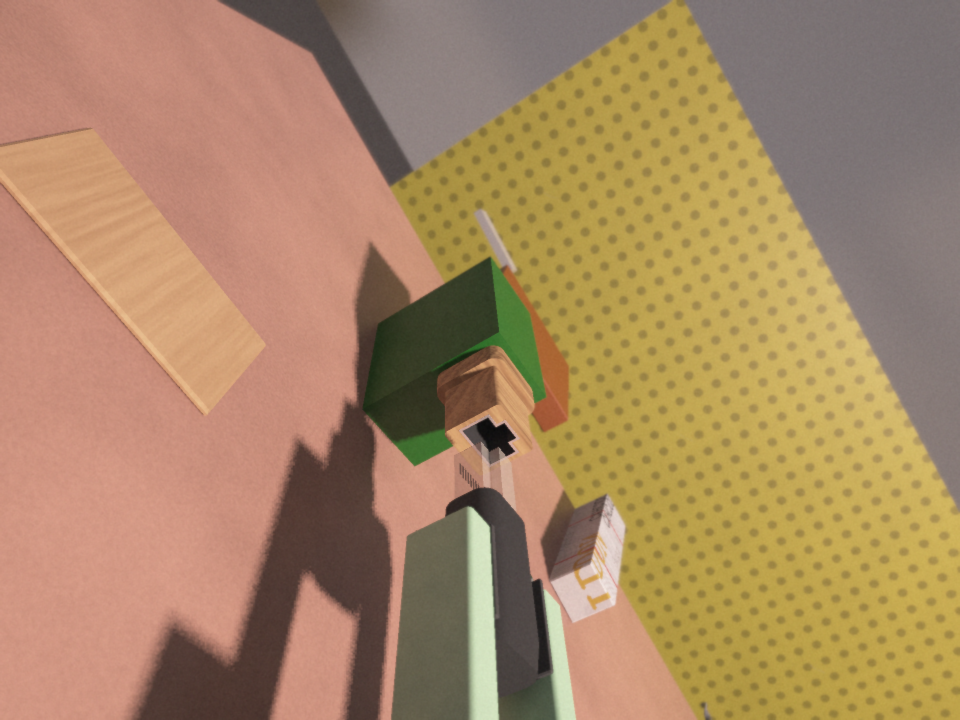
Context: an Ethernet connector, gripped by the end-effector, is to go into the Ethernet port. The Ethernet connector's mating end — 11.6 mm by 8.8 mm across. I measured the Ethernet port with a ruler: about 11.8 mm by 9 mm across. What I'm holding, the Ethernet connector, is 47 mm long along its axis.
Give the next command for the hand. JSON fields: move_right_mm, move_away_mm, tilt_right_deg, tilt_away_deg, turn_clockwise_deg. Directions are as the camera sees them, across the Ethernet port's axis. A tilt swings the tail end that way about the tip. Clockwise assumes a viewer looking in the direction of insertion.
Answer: {"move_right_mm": 1.8, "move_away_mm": 2.8, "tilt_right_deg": 0, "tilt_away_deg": 0, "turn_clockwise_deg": 0}
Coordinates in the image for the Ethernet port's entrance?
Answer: x=489, y=441
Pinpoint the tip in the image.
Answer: x=482, y=465
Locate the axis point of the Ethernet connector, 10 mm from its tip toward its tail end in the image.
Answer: x=484, y=498
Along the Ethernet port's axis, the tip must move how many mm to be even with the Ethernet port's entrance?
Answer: 11.3 mm
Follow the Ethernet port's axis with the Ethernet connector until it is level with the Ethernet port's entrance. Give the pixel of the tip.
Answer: x=480, y=432
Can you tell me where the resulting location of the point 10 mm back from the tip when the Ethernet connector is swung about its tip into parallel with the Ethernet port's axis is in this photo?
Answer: x=484, y=498
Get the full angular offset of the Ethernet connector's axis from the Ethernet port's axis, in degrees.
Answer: 0
